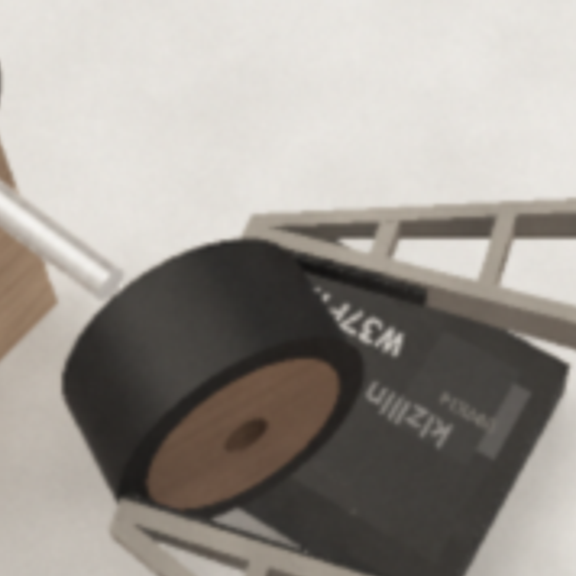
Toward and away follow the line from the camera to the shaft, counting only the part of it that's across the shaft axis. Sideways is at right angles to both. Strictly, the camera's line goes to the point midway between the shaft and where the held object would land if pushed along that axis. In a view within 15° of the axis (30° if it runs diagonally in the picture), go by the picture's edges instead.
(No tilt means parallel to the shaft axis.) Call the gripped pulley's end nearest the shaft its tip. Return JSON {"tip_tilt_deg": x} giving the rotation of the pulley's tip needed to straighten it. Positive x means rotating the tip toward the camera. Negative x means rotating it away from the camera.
{"tip_tilt_deg": 11}
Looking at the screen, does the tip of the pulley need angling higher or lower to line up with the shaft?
Lower
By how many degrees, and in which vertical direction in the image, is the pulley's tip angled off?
19° up
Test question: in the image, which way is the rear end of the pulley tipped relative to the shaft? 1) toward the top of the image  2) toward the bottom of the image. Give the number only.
2
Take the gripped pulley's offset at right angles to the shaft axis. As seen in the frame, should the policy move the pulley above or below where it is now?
Below
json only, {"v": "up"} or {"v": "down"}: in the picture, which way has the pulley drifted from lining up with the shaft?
{"v": "up"}
